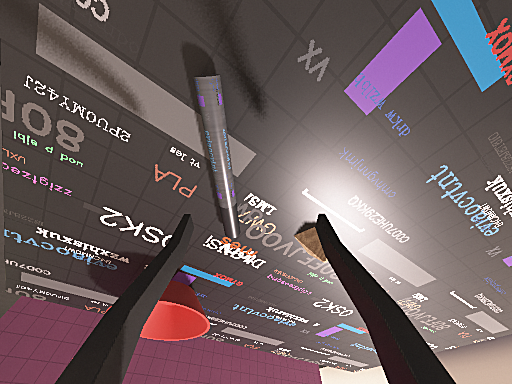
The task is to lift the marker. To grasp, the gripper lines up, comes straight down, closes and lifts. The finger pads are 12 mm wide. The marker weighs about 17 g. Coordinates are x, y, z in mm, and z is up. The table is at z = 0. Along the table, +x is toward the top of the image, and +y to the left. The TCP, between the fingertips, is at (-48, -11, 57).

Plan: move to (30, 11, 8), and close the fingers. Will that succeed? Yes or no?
Yes

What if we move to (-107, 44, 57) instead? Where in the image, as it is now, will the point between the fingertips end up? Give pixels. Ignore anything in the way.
(187, 273)

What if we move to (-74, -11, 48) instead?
(254, 237)

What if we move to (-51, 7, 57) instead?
(226, 224)
